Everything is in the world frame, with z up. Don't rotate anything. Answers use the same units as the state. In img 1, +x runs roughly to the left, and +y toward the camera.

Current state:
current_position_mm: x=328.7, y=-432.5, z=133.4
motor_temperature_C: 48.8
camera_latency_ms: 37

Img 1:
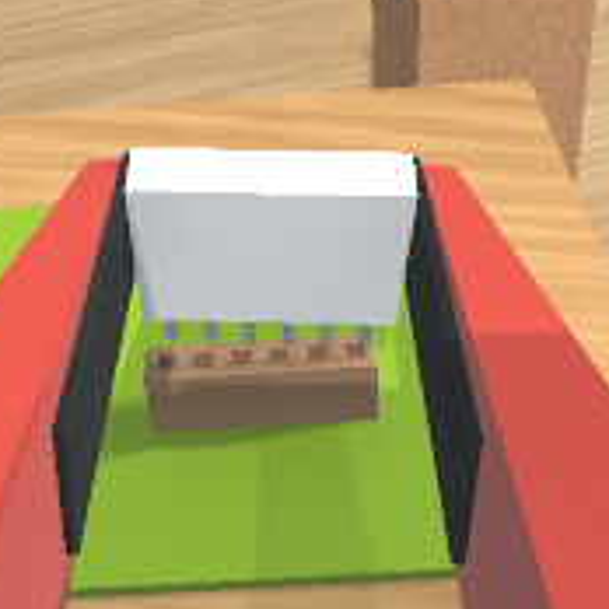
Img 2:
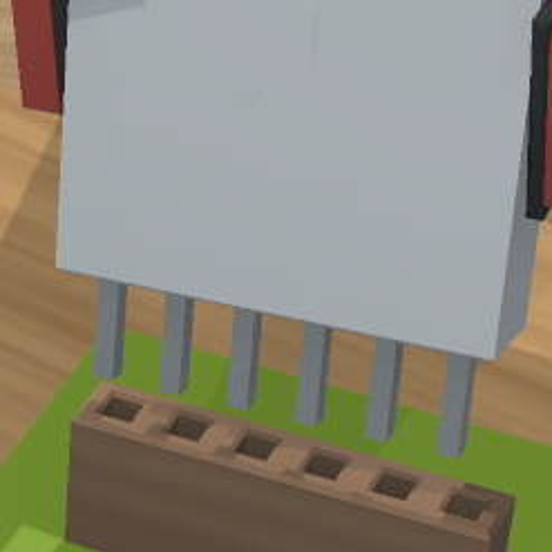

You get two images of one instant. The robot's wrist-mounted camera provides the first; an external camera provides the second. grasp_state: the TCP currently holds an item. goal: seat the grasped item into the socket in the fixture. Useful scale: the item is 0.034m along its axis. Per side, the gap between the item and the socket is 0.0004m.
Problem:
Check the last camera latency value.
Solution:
37 ms
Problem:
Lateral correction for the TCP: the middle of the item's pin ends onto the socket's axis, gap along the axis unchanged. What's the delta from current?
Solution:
x=1.4, y=0.0, z=0.0
